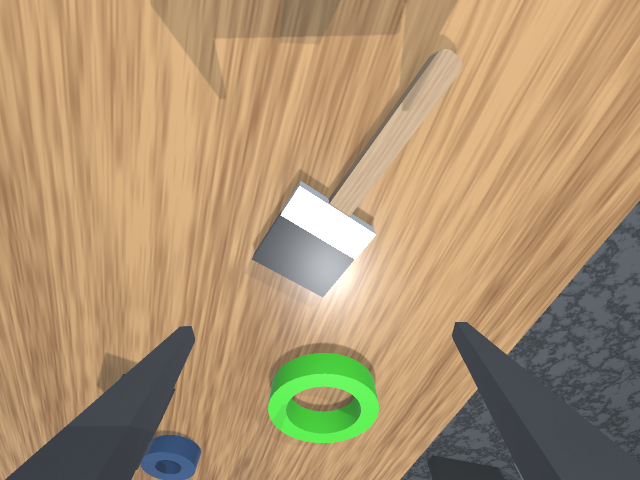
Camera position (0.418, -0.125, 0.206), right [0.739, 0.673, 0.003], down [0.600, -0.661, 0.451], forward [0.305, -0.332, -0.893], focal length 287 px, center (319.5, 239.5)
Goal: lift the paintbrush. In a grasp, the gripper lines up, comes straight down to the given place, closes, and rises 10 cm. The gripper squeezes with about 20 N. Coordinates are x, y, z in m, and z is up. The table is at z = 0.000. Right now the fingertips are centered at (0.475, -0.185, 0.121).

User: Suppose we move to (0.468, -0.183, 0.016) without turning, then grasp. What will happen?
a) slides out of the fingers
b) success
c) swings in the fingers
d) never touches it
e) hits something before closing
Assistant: d
